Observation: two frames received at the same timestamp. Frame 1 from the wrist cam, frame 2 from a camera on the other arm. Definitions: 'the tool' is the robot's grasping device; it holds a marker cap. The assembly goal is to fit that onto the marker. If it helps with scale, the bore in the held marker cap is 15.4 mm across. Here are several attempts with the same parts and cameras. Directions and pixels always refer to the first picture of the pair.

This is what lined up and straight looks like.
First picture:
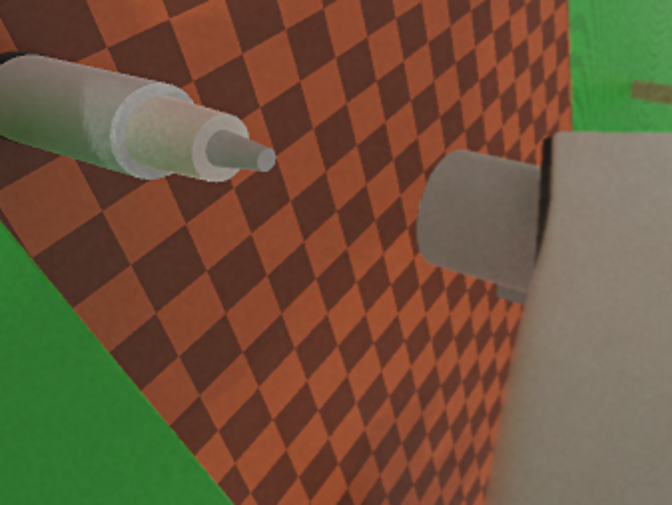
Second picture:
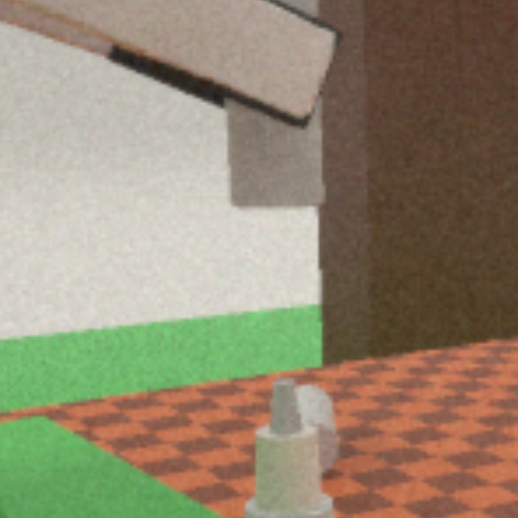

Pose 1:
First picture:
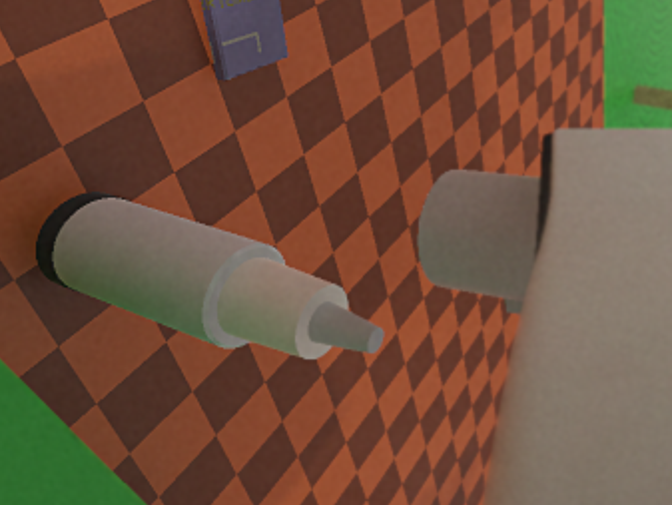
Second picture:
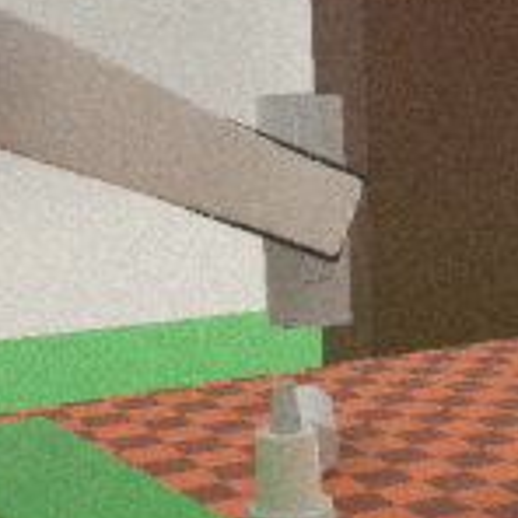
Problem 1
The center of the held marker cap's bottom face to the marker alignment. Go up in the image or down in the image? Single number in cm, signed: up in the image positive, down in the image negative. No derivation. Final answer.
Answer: -2.04
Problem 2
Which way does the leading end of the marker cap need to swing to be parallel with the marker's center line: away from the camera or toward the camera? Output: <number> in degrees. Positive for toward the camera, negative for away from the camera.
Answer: 4
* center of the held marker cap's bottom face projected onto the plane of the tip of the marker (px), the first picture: (406, 216)

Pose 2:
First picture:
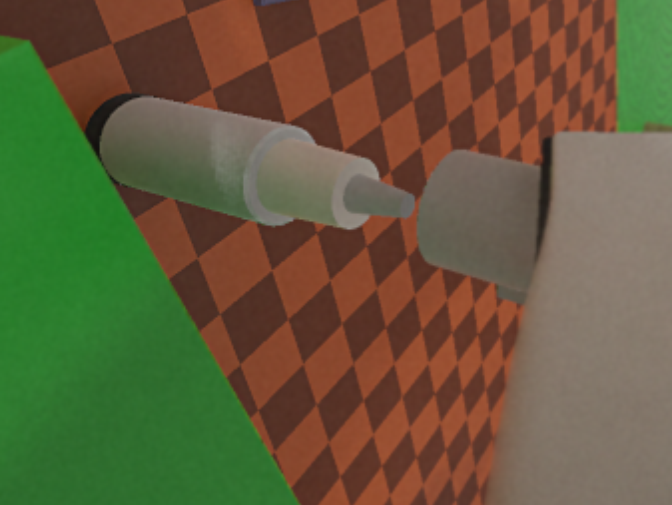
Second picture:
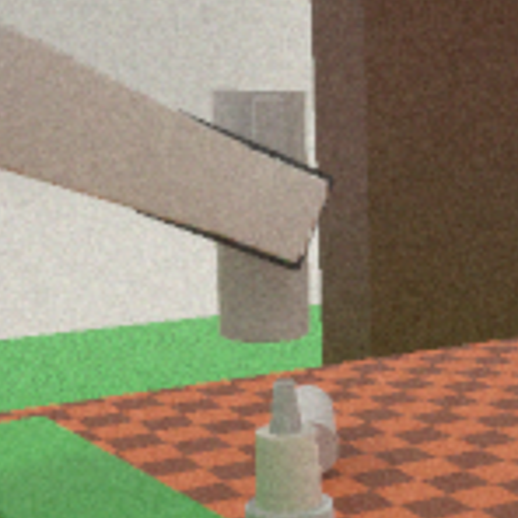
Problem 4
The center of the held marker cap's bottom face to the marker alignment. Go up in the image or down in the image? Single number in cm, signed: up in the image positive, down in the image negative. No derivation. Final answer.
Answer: -0.14
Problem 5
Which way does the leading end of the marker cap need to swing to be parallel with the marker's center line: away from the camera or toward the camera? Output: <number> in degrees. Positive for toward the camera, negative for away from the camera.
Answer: -1
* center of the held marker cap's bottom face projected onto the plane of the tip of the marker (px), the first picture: (396, 194)

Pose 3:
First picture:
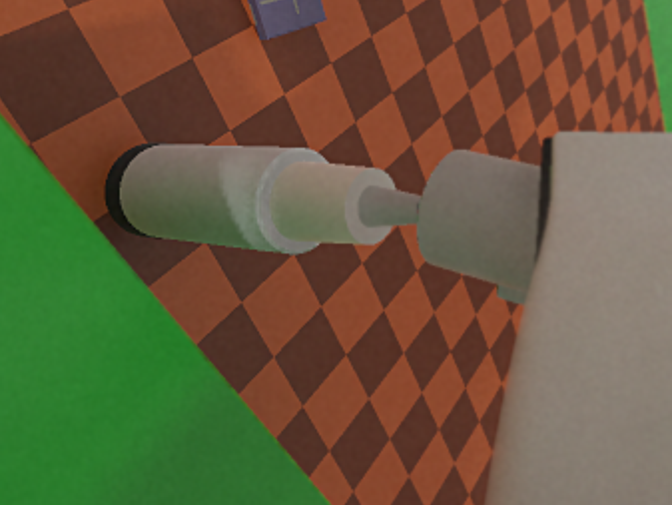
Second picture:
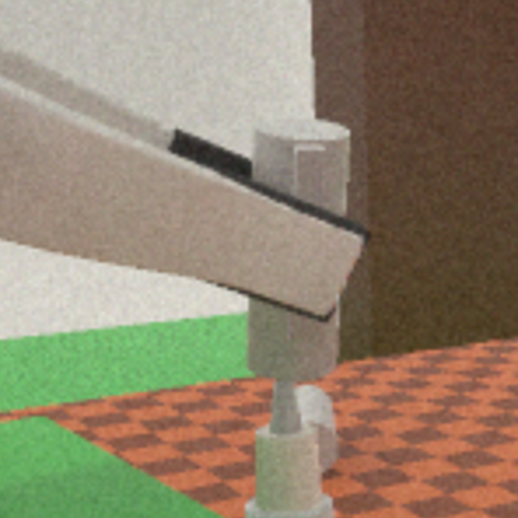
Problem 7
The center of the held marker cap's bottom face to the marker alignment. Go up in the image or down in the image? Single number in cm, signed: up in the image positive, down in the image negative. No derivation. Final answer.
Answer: -0.08
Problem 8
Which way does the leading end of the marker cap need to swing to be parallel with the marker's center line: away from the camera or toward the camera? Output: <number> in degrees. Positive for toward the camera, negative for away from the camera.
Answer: -7
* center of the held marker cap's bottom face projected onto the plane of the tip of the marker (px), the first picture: (430, 205)

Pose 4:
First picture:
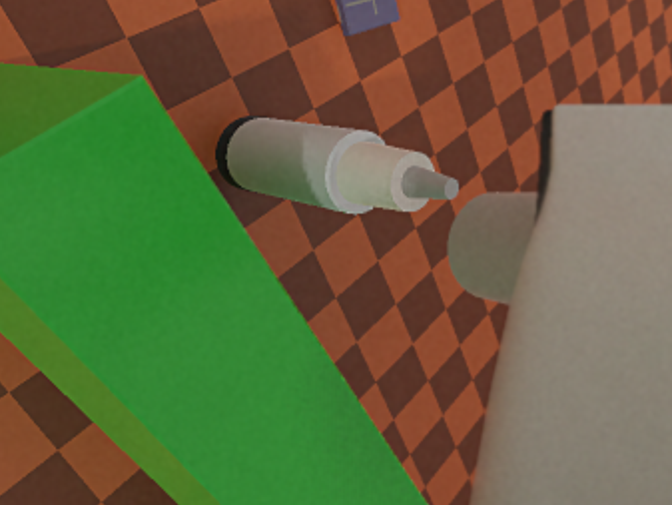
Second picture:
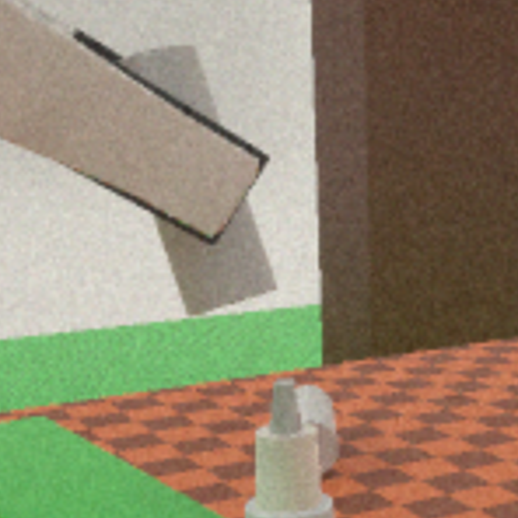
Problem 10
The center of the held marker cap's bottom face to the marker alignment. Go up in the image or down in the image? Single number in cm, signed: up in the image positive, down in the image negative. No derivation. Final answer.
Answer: 0.88
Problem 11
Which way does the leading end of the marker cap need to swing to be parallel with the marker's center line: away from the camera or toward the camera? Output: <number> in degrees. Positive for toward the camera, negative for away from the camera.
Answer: 19
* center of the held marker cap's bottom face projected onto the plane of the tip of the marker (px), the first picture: (418, 227)
